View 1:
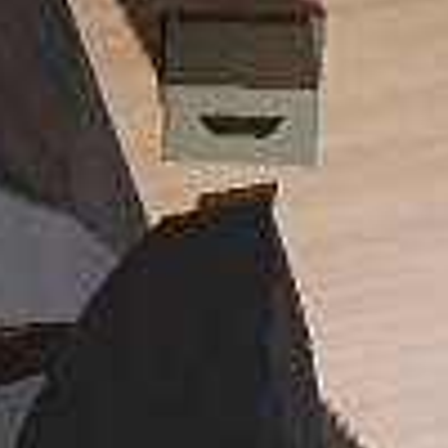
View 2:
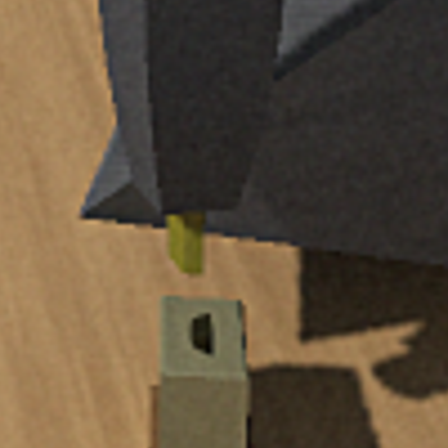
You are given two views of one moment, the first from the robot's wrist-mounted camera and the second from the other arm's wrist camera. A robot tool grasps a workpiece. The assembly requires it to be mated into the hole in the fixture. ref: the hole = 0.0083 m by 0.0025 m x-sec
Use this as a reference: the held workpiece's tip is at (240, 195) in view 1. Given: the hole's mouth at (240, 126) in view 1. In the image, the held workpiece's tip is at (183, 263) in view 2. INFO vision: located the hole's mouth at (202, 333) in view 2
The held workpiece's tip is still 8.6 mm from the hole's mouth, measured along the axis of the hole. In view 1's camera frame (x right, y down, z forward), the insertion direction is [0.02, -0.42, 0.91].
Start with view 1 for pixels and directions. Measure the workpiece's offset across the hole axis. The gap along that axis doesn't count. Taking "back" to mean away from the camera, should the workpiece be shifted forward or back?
forward
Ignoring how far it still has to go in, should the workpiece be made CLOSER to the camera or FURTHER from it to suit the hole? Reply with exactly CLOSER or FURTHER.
CLOSER
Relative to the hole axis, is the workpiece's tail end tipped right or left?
left
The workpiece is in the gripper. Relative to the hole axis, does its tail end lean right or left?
left
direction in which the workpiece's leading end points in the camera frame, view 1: [0.16, -0.42, 0.89]
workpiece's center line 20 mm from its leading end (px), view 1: (208, 338)
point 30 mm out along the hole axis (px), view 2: (209, 83)
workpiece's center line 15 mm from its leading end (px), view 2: (184, 130)
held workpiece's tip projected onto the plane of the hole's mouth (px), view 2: (181, 332)
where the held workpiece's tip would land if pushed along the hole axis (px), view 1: (239, 146)
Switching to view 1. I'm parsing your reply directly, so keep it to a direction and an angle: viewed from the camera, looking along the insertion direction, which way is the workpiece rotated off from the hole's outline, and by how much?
counterclockwise 19°
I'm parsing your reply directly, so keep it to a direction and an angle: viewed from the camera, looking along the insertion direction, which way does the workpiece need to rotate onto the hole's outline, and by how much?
clockwise 19°
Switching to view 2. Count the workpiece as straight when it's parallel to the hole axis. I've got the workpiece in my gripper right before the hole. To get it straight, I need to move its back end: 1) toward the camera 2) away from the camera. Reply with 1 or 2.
1
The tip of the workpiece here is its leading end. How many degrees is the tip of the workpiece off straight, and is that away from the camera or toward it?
8°, toward the camera
